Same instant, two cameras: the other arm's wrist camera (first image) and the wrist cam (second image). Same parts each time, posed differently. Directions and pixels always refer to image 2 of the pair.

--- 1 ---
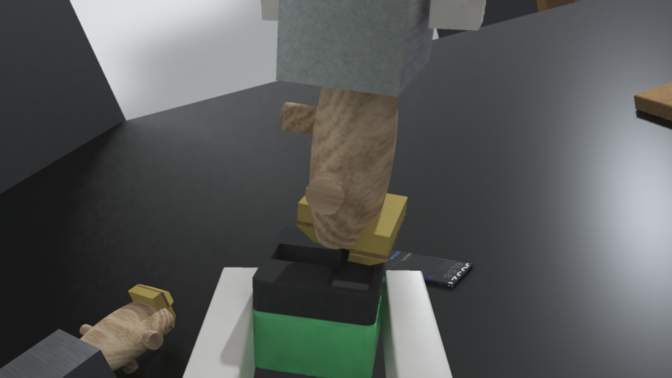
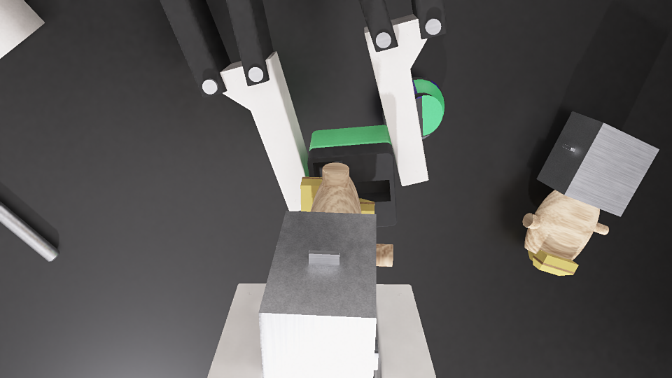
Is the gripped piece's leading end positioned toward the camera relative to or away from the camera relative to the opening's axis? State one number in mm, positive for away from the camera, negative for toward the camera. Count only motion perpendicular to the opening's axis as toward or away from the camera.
2.2

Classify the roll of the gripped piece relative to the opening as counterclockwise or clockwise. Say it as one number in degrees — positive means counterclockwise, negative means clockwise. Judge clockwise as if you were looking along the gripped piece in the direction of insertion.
-6.1

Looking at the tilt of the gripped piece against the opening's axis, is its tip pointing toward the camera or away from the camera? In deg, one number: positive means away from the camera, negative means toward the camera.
-0.4

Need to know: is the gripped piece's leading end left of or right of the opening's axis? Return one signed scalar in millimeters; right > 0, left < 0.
-4.5

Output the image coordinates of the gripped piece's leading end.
[339, 203]

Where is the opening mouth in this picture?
[353, 193]

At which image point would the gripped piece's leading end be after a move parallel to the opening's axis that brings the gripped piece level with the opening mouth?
[339, 199]

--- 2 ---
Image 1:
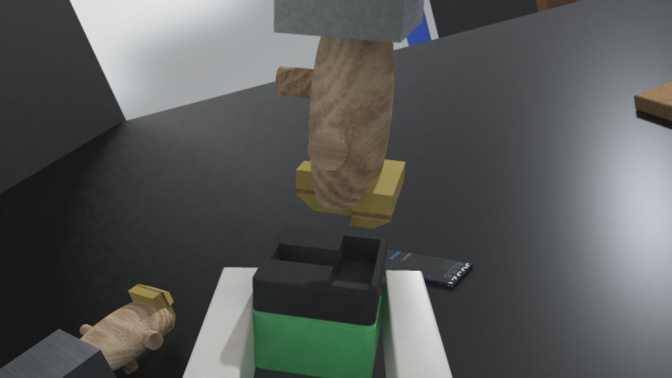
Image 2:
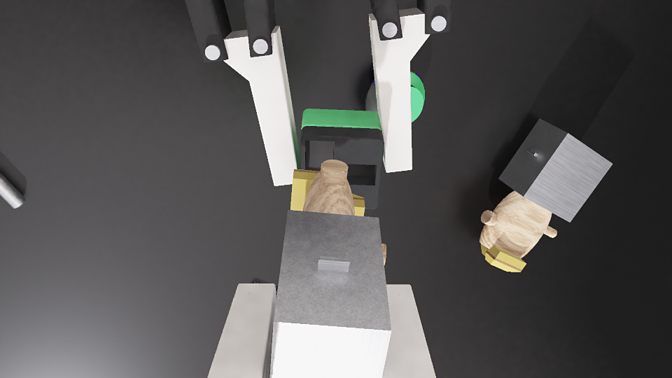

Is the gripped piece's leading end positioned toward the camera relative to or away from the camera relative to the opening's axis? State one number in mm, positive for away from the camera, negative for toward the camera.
2.2

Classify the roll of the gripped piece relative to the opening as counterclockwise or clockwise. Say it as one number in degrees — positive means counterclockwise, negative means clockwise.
-3.2

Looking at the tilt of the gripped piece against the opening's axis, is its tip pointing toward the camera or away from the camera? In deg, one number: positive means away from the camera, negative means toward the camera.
-1.2

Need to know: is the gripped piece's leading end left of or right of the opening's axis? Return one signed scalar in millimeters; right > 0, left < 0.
-4.3

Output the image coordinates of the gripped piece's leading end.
[327, 196]

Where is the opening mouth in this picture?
[340, 174]

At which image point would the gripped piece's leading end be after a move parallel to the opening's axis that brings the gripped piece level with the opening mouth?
[327, 180]

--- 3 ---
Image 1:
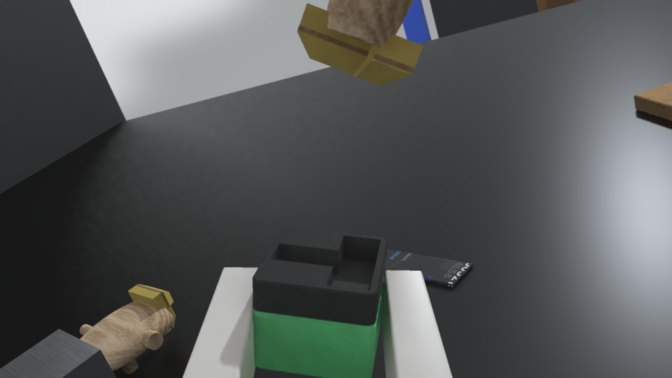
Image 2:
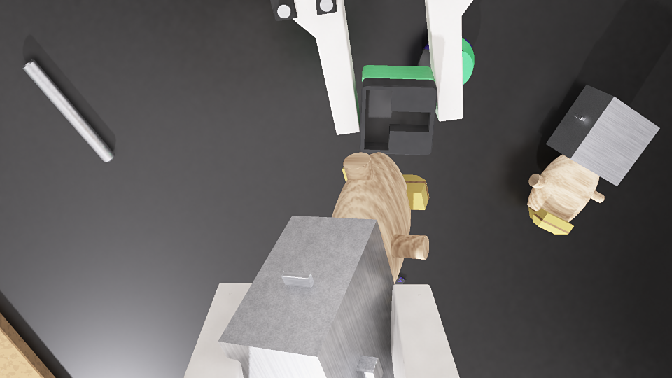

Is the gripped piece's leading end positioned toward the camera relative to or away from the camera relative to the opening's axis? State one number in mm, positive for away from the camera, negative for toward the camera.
0.7

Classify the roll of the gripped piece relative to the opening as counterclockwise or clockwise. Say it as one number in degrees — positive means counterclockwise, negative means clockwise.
13.1

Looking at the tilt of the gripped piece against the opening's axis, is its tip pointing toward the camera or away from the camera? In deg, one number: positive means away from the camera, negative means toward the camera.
-9.6

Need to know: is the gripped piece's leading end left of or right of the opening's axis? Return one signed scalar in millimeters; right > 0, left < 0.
-2.2

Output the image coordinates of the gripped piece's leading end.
[394, 179]

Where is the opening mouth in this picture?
[397, 121]

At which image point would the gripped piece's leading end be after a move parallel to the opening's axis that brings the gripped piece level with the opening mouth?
[391, 123]

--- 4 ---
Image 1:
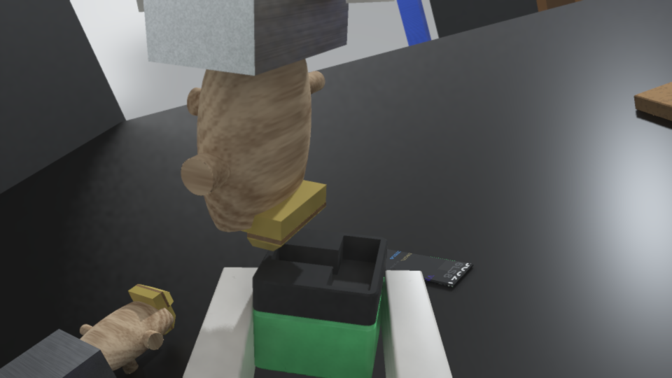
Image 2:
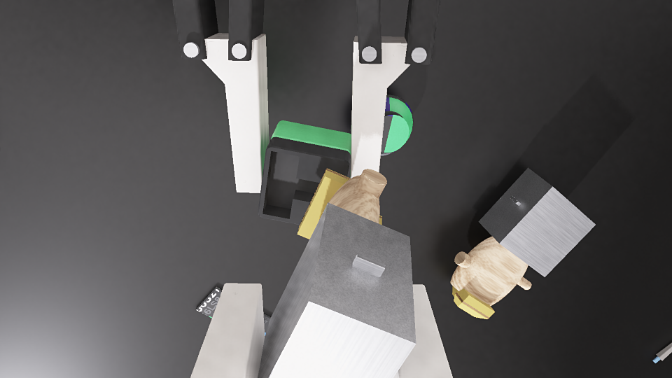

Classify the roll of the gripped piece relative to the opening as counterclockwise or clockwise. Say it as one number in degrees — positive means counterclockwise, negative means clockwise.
-13.5

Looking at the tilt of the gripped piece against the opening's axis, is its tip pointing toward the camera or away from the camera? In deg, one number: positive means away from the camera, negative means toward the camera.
0.0

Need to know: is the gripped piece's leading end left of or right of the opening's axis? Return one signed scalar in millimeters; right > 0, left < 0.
14.9

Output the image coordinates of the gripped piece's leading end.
[346, 204]

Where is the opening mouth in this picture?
[302, 190]

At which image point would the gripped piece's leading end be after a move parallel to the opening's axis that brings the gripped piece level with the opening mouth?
[347, 197]
